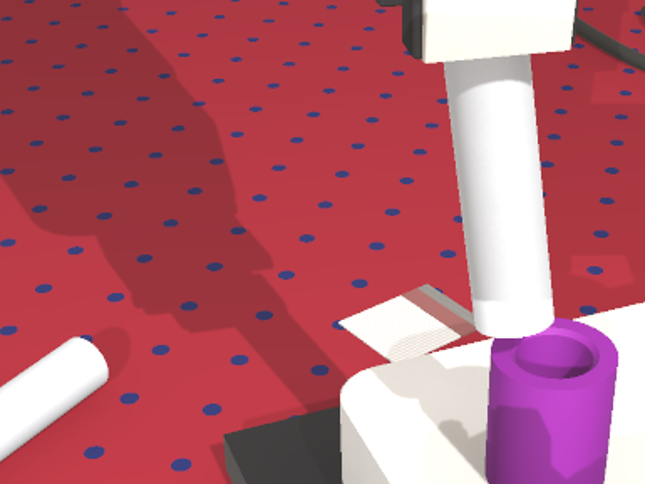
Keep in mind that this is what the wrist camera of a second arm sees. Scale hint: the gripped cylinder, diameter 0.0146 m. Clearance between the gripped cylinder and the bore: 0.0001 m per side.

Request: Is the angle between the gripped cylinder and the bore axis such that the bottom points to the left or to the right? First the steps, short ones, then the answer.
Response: Bottom at (514, 321)
30 mm back along its center line: (498, 165)
If it were straight, that would be at (523, 175)
The difference has a component of 26.6 px to the left
At about 5.8 px/mm, that's 26.6 / 5.8 = 4.6 mm
Its back end leans asin(4.6 / 30) = 9° that way, so its bottom points to the right
Answer: right
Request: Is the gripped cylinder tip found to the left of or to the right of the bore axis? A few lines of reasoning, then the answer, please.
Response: Bottom at (514, 321), bore at (554, 352)
Gap along the axis ≈ 7.3 mm
Pushed straight in, it lands at (512, 353)
Its miss has a component of 41.7 px to the left
Scale that way ≈ 5.37 px/mm
Offset = 41.7 / 5.37 = 7.8 mm
Answer: left
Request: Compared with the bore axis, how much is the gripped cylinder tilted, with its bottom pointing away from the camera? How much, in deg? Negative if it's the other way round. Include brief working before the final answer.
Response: If it were straight, the gripped cylinder would be seen about 57° from end-on
It's seen about 65° from end-on
Its back end leans 65 - 57 = 8° further from the camera, so its bottom points nearer to the camera
Answer: -8
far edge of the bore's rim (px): (555, 330)
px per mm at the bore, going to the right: 5.4
